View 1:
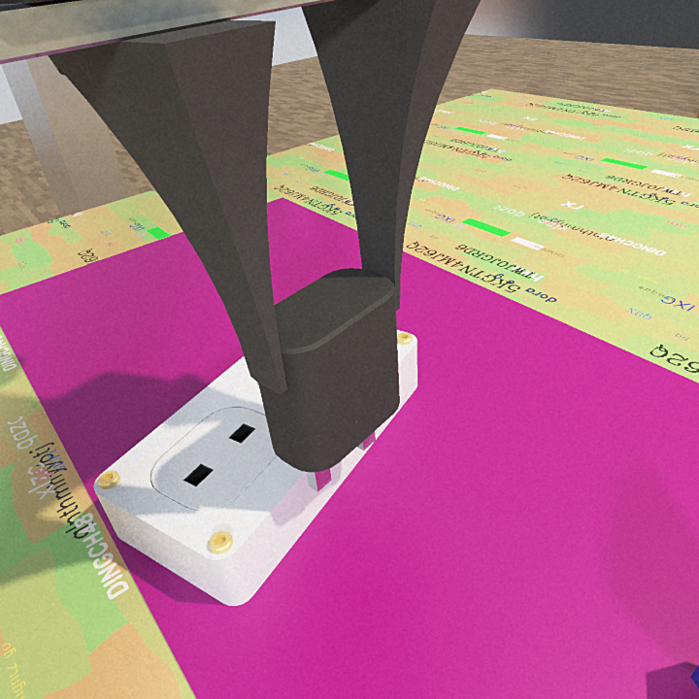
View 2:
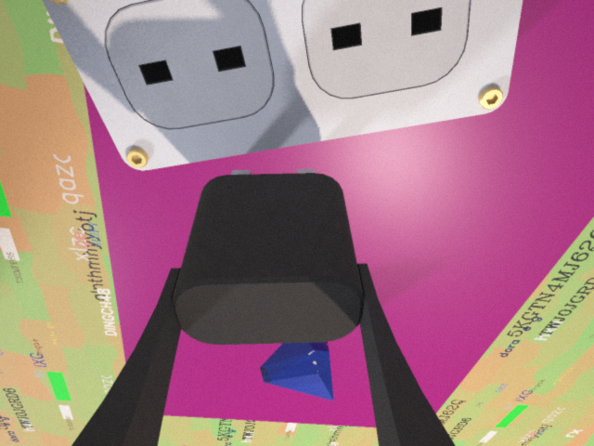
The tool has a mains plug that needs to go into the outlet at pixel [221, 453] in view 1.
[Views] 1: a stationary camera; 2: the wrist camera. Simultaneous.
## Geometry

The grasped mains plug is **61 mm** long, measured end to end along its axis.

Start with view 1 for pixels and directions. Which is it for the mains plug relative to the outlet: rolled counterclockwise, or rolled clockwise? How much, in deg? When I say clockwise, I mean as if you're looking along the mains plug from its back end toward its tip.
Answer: 9° clockwise

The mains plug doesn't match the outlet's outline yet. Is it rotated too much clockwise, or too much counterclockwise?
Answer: It's rotated too much clockwise.

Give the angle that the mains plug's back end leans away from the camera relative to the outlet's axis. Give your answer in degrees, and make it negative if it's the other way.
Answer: 0

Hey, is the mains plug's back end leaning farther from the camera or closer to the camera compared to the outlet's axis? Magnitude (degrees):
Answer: 0°

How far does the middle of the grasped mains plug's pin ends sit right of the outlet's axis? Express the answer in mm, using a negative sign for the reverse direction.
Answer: 39

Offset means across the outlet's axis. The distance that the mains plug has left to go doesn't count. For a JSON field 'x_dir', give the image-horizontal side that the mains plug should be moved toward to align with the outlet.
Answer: left

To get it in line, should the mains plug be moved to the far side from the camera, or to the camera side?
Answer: To the far side from the camera, 18 mm.

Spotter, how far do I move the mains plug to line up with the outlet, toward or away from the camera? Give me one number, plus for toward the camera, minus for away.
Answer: -18 mm

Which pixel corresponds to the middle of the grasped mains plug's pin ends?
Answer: [343, 463]

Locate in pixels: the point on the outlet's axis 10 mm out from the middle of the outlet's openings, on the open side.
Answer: [214, 432]

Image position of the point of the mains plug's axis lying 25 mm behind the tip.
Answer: [336, 405]

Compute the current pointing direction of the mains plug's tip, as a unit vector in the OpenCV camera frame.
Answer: [0.08, 0.81, 0.58]

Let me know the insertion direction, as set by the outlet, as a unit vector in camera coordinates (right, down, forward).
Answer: [0.08, 0.81, 0.58]

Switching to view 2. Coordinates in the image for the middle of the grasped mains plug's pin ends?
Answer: [273, 173]

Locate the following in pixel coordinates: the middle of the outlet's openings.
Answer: [192, 65]

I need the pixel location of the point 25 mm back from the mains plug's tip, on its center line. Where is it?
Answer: [272, 218]

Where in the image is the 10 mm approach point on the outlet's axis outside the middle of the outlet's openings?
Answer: [186, 78]

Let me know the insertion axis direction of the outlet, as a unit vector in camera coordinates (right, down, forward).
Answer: [-0.03, -0.63, 0.77]

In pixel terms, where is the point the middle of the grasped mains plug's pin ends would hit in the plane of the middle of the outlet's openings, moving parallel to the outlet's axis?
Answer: [273, 173]

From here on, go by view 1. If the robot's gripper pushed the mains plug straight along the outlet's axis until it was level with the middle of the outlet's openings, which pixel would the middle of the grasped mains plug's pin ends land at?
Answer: [343, 463]
